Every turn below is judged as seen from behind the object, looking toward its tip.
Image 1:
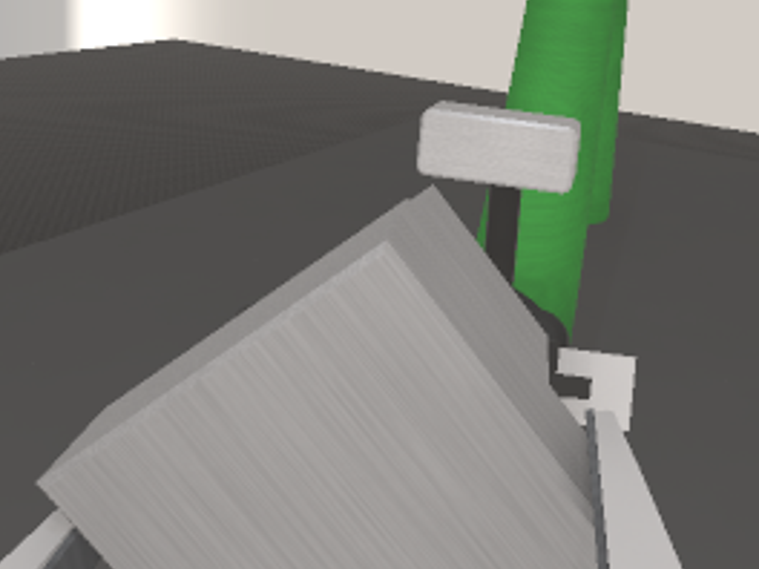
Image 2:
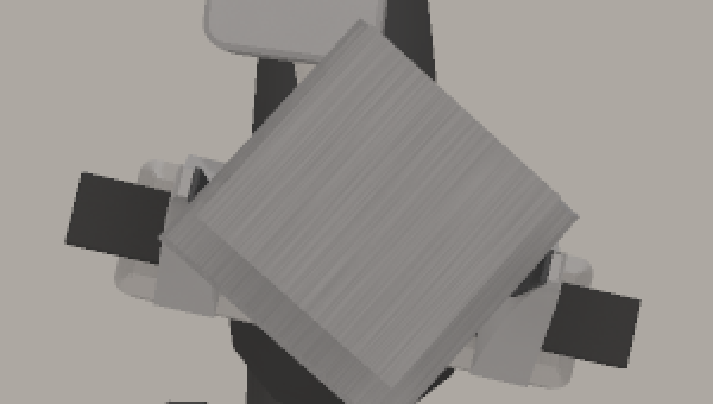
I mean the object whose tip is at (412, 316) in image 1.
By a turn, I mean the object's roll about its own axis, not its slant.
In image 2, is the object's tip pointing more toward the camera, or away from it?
Toward
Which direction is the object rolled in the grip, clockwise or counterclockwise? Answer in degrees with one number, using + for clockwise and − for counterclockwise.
-29
